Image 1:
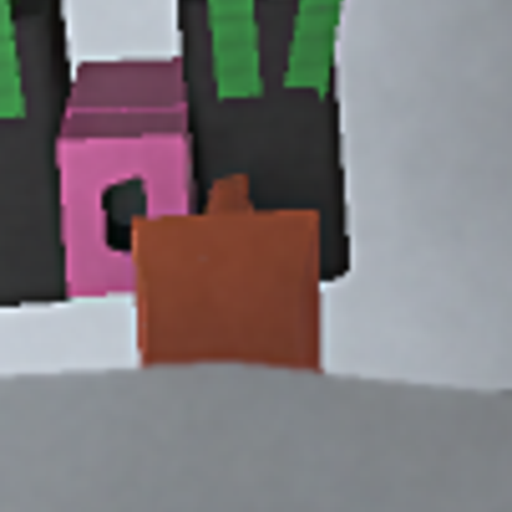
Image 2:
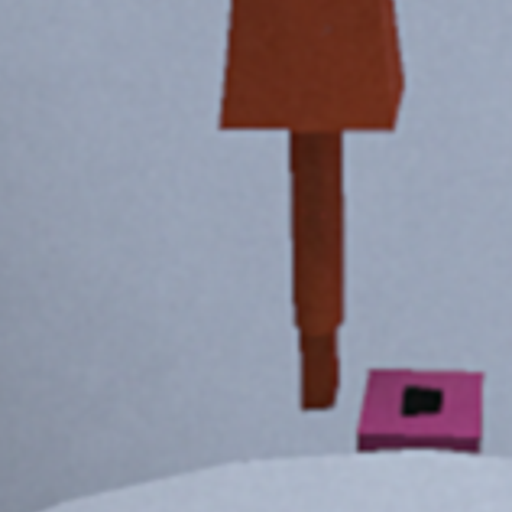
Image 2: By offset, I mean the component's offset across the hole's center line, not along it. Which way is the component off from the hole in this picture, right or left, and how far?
Left, 7.4 mm
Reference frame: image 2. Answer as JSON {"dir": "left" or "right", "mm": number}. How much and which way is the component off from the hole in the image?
{"dir": "left", "mm": 7.4}
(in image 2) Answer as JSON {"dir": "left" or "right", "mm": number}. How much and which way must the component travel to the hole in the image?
{"dir": "right", "mm": 7.4}
